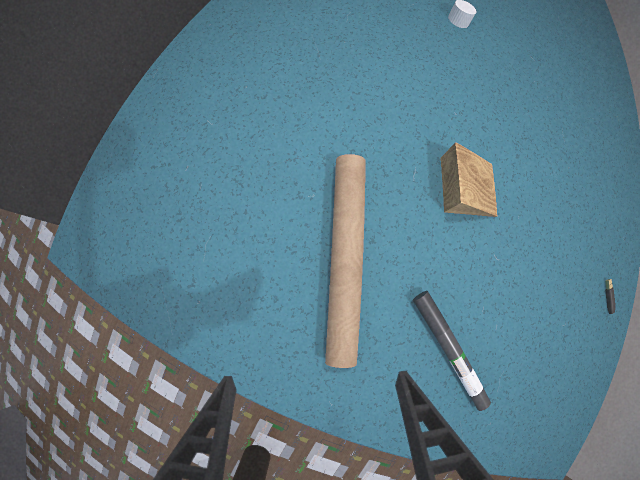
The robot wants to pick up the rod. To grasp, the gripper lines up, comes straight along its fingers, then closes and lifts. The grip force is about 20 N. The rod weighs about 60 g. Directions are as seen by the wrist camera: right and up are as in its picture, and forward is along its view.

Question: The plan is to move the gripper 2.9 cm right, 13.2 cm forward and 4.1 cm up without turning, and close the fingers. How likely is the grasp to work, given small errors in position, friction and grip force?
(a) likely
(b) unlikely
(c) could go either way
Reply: a

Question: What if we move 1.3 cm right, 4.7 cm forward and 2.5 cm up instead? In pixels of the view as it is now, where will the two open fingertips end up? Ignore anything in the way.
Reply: (277, 305) and (401, 300)

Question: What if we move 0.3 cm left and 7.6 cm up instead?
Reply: (220, 200) and (395, 196)

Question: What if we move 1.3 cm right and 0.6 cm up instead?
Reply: (263, 372) and (426, 362)
